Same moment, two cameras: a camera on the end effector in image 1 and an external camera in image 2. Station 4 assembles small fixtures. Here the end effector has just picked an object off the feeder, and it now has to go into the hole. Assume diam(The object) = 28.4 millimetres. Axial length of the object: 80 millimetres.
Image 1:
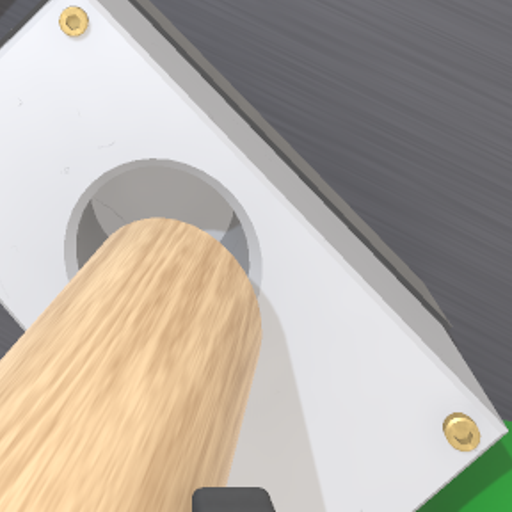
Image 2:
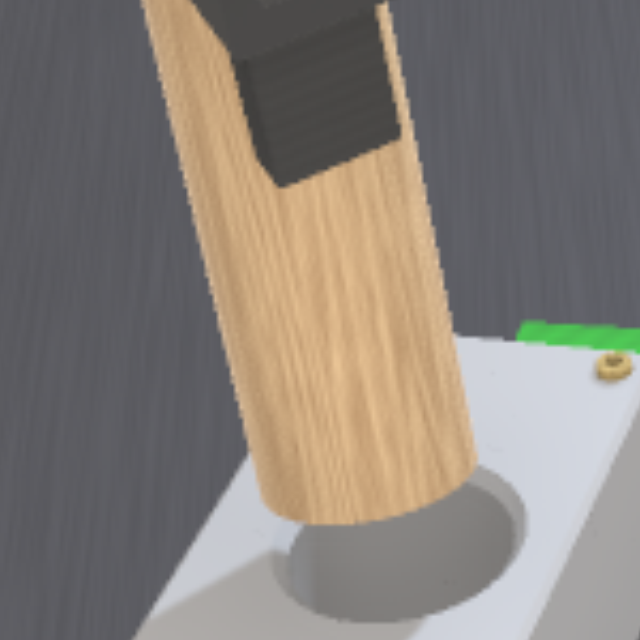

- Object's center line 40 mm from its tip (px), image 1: (97, 450)
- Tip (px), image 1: (170, 311)
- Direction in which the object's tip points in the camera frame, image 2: [0.10, 0.88, 0.47]
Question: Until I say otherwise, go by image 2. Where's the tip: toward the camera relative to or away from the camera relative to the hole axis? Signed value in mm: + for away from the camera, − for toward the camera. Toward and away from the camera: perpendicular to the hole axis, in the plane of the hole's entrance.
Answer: -2.1
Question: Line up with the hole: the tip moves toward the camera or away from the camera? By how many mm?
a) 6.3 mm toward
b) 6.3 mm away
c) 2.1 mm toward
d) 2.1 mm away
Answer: d
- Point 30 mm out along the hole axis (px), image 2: (359, 359)
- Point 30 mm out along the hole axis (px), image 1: (160, 354)
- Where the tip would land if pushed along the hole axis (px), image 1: (169, 273)
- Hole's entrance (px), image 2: (399, 537)
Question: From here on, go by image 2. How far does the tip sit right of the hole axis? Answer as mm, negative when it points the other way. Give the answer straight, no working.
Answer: -1.9
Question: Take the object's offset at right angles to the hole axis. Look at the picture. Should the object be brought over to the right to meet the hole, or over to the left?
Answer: right
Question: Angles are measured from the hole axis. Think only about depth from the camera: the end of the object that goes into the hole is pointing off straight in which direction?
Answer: Toward the camera
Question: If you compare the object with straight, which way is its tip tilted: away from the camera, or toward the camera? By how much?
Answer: Toward the camera, 13.3 degrees
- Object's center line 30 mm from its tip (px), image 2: (323, 263)
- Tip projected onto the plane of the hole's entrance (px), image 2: (387, 549)
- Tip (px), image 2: (369, 474)
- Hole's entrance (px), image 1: (161, 258)
